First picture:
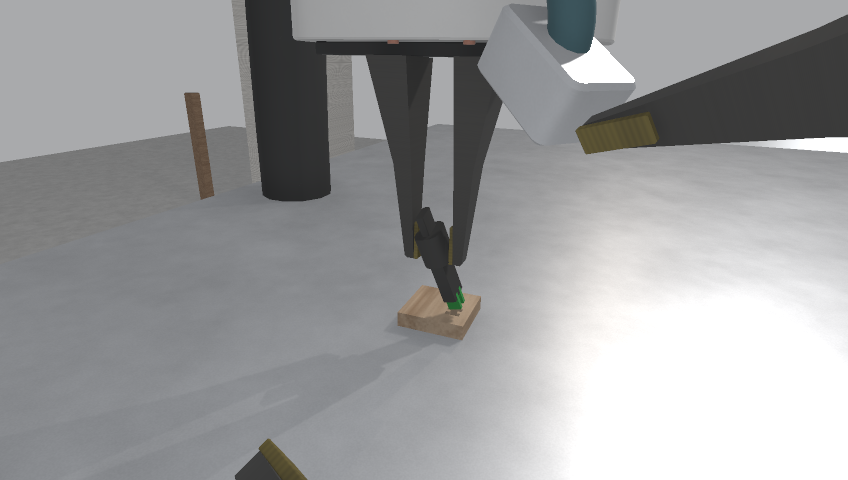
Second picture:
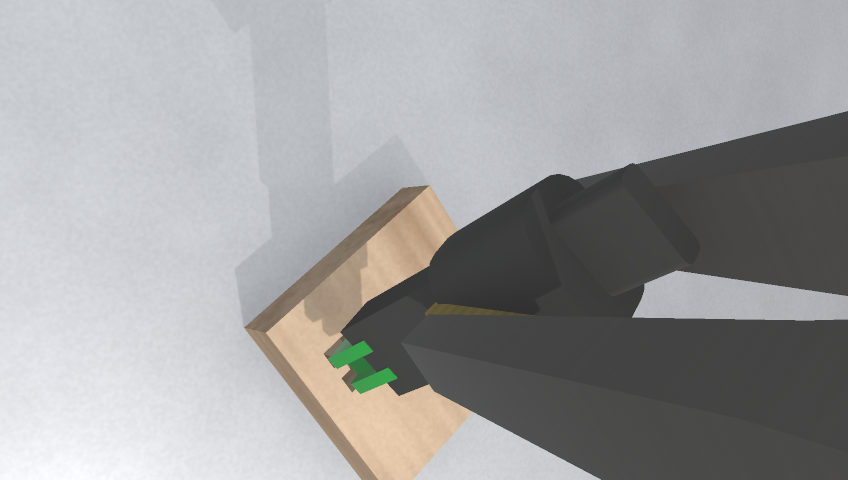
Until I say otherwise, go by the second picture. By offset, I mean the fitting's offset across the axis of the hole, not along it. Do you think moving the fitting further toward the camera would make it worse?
Yes

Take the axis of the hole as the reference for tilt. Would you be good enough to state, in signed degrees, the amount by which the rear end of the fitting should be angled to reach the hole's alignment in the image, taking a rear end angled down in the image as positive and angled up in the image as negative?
+21°

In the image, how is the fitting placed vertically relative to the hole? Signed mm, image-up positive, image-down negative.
-1 mm
